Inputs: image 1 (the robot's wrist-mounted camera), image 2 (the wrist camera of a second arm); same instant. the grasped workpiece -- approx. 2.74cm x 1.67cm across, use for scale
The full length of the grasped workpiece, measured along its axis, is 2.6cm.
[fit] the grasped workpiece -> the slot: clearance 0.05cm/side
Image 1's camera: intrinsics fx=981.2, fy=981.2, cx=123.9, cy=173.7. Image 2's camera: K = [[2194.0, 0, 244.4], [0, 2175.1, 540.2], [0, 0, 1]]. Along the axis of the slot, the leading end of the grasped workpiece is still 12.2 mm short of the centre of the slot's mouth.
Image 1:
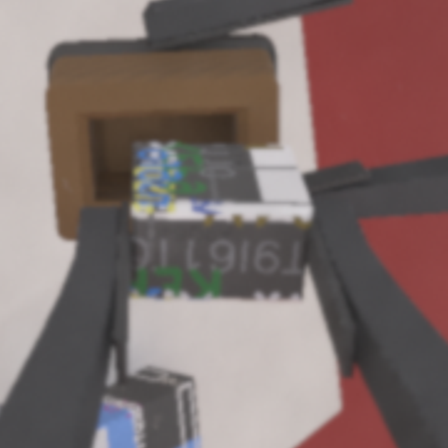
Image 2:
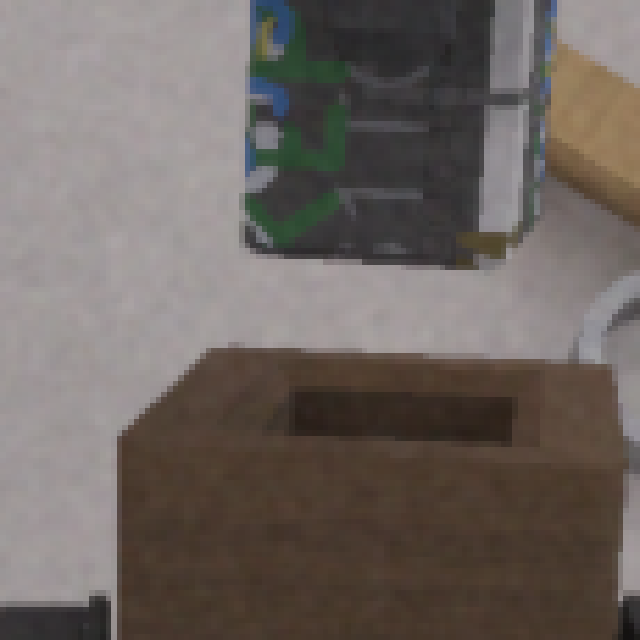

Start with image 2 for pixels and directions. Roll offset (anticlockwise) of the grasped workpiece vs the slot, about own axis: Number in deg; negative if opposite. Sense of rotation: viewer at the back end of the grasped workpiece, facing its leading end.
-4
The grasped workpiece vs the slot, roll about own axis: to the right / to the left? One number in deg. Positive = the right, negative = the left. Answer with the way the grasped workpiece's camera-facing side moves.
-4
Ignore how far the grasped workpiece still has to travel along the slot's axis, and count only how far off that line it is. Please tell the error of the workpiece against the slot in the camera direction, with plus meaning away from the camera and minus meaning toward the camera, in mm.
-8 mm
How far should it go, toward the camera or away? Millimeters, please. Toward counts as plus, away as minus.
-8 mm
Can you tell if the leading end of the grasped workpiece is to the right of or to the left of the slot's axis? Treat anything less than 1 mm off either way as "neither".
neither
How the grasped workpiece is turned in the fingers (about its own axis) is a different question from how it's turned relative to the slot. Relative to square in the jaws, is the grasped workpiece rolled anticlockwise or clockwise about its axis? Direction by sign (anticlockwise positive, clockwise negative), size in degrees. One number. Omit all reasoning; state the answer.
-3
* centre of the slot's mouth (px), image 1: (164, 162)
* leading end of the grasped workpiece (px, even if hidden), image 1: (209, 185)
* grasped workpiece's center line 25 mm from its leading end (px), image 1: (218, 252)
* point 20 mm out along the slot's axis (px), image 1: (165, 210)
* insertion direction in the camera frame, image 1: [0.03, -0.43, 0.90]
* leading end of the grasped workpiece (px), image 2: (401, 242)
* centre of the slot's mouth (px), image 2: (391, 397)
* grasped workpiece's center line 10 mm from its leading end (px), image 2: (410, 94)
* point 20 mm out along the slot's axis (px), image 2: (403, 122)
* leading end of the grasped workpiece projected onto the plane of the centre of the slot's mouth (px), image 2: (394, 417)
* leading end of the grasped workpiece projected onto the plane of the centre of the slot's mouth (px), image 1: (206, 157)
